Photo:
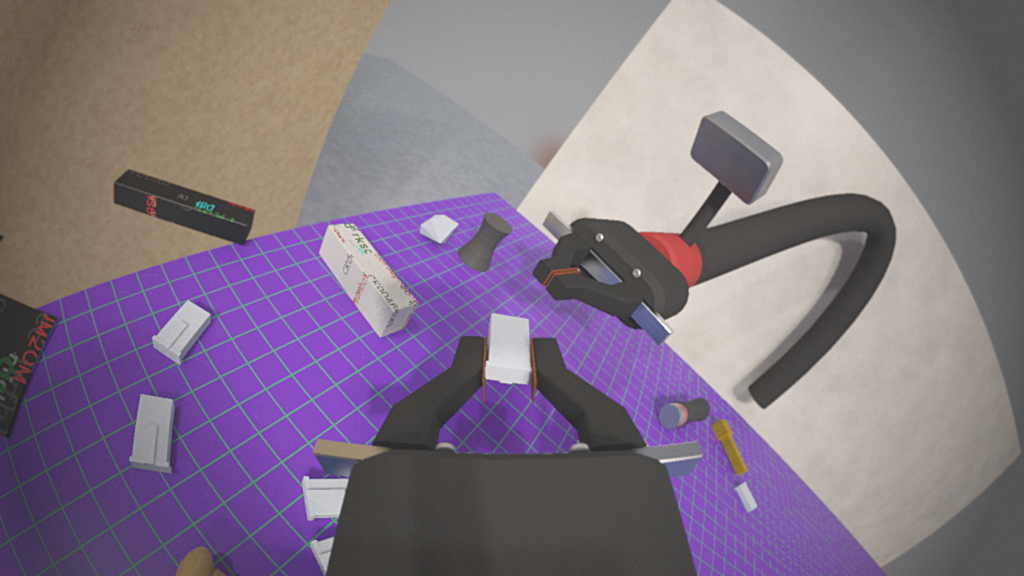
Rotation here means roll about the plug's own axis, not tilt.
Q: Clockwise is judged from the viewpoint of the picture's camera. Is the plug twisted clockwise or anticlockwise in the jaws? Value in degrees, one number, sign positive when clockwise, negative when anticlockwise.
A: +10
